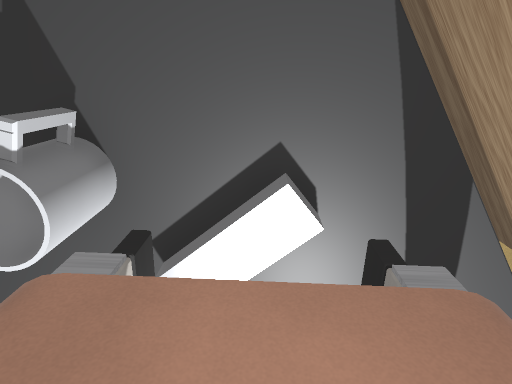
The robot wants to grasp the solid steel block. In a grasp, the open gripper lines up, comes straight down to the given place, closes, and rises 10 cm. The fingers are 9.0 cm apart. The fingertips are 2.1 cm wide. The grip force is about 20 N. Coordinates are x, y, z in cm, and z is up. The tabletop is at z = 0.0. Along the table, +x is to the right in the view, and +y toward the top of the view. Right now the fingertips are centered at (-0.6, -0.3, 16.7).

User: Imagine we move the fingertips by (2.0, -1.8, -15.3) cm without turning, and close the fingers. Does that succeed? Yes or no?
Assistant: No

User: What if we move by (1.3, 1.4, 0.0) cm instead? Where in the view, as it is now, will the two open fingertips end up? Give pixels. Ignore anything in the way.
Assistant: (180, 226) and (398, 235)

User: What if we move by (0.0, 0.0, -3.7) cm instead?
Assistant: (175, 220) and (344, 227)

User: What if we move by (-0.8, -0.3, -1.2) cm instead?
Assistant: (145, 247) and (338, 255)

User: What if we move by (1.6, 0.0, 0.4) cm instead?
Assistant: (187, 260) and (404, 269)
